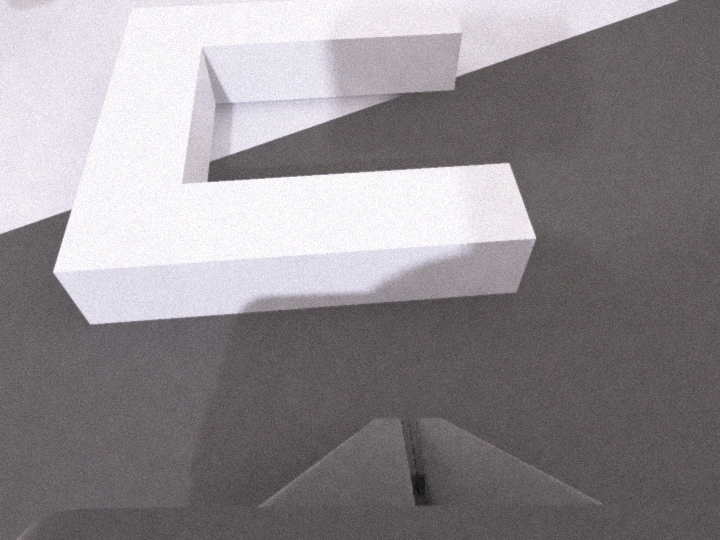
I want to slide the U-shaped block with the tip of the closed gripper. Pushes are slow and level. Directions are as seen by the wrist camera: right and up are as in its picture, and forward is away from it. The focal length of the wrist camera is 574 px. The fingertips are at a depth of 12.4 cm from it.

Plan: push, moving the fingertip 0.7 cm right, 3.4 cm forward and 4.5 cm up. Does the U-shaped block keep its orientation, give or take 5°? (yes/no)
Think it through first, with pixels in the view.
The push goes from [408, 426] to [421, 229].
In the view, it goes mostly up.
The center of mass is at [267, 133]. Projected to the push's height, it's at [270, 149].
The push's line passes right of the center of mass.
Pushing up, right of the center of mass, turns it counterclockwise.
Answer: no
